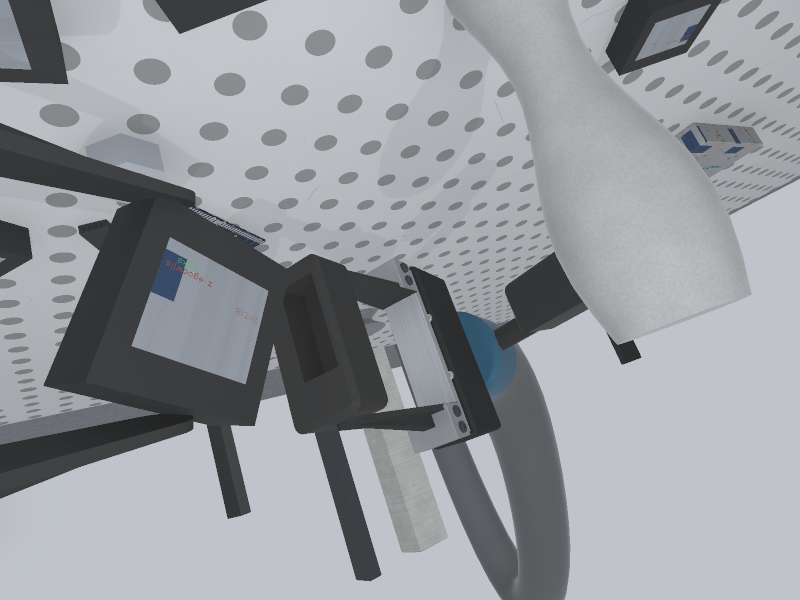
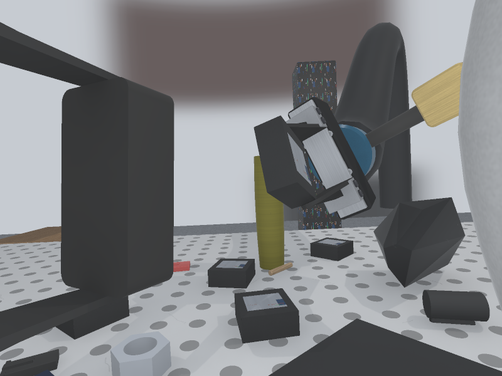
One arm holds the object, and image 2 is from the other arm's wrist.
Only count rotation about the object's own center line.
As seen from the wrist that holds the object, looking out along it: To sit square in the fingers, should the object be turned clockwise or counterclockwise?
Clockwise
